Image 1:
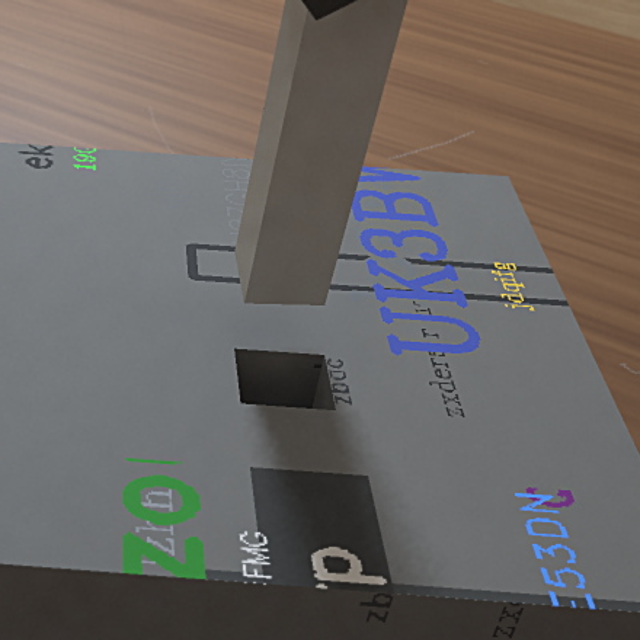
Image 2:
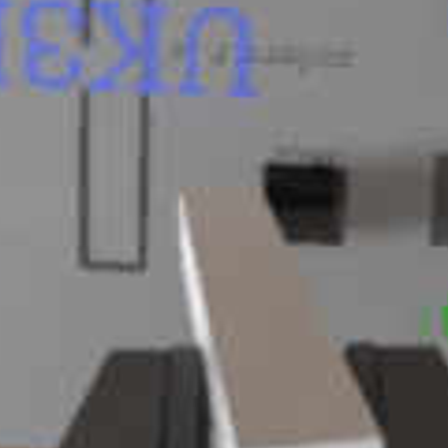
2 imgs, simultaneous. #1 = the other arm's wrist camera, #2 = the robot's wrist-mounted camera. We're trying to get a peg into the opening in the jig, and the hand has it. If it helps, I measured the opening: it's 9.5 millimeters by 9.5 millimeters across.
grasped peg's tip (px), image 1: [278, 278]
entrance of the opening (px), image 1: [283, 378]
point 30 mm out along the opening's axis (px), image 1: [341, 107]
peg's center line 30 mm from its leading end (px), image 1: [340, 18]
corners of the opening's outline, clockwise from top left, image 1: [234, 348], [324, 354], [336, 410], [240, 403]
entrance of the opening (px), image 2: [304, 204]
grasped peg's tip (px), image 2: [219, 223]
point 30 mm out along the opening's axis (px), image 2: [318, 300]
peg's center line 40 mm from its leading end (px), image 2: [271, 384]
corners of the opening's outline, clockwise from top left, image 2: [264, 162], [349, 165], [344, 246], [260, 243]
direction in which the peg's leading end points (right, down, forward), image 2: [-0.16, -0.12, 0.98]
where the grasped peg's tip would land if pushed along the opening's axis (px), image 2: [221, 207]
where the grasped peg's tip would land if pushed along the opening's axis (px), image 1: [269, 326]
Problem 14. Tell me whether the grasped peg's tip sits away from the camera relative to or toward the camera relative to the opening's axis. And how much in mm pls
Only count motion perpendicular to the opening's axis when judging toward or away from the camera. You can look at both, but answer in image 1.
away, 8.9 mm
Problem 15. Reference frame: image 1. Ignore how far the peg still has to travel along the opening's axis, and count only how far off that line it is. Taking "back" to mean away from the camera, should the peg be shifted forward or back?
forward
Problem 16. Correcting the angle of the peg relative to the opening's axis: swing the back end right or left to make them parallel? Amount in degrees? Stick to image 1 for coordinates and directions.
left, 1.7°
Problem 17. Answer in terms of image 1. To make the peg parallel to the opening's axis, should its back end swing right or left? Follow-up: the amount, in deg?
left, 1.7°
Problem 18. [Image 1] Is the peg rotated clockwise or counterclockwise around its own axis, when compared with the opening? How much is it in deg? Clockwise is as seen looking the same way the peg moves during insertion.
counterclockwise, 4.0°
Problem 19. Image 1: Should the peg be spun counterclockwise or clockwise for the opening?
Clockwise
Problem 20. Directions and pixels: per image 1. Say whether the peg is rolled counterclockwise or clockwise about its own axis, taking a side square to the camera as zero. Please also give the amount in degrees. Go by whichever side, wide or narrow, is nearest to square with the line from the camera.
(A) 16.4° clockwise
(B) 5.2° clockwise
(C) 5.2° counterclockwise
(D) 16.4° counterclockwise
D
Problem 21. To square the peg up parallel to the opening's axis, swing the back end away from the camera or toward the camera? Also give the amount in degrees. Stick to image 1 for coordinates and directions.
away, 7.2°
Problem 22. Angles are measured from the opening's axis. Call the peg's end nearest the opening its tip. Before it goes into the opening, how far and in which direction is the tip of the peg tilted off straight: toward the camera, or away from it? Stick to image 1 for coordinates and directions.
7.2° away from the camera
